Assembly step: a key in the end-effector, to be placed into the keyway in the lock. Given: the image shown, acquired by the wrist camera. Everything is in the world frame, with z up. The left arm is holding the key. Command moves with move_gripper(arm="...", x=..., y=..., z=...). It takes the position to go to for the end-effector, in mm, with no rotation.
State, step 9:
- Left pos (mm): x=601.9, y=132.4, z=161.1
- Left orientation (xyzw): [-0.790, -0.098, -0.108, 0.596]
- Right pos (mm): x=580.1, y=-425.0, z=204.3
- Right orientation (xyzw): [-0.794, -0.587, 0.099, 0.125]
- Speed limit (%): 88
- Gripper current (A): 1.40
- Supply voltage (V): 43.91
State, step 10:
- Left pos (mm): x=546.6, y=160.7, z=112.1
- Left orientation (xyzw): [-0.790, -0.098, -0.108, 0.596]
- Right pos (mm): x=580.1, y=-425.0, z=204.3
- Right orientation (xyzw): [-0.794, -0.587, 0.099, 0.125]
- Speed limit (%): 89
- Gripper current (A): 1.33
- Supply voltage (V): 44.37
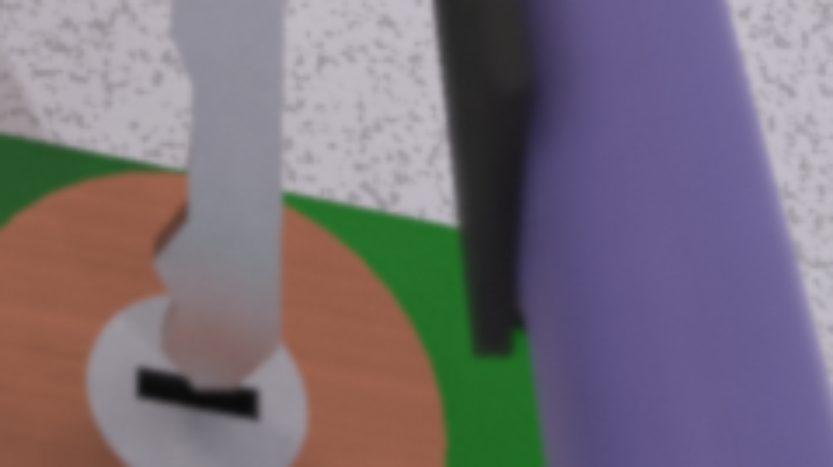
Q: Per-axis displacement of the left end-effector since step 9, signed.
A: x=-55.3, y=28.3, z=-49.0
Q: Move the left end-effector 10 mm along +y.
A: move_gripper(arm="left", x=546.6, y=170.7, z=112.1)
